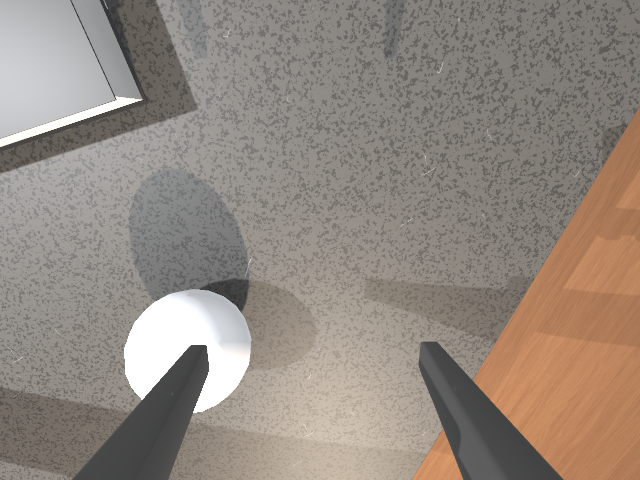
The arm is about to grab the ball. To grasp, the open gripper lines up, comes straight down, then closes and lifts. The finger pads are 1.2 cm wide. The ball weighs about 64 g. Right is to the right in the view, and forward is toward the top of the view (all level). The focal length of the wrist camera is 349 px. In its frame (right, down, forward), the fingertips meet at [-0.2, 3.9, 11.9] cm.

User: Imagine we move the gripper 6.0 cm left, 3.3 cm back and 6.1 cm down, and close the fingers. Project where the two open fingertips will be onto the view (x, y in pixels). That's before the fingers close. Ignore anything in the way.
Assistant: [134, 336] and [269, 334]

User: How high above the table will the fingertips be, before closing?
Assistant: 1.8 cm

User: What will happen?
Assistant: It's held firmly, and lifts cleanly.

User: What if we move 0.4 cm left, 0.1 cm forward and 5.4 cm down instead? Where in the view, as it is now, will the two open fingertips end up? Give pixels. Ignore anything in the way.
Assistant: [231, 284] and [379, 282]

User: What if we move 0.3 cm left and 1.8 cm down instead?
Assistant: [213, 326] and [398, 324]

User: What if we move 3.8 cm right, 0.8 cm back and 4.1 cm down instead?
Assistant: [318, 312] and [474, 310]
